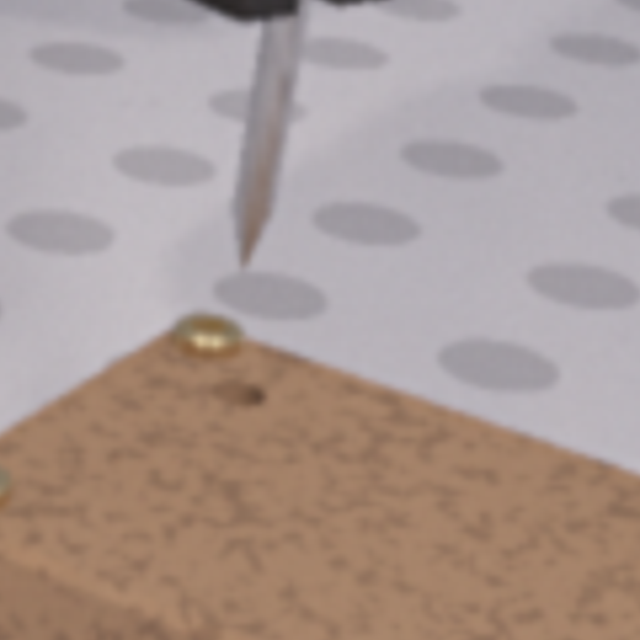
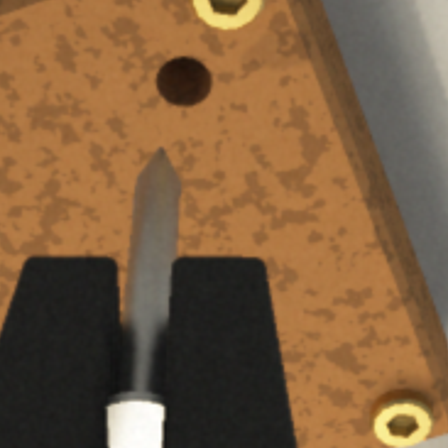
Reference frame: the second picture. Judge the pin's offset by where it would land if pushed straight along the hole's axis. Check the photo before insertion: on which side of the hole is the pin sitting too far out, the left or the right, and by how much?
The left, 1.6 mm
